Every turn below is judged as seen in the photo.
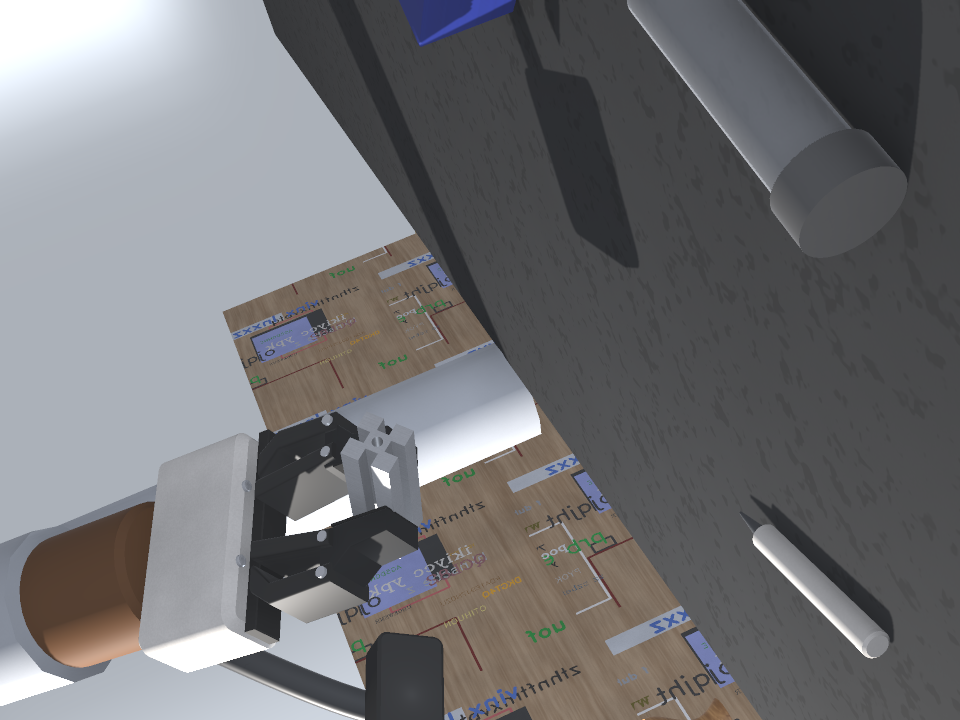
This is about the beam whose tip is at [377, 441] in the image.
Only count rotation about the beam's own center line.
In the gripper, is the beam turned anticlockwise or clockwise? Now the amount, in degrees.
28° clockwise
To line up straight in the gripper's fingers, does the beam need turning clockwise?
No
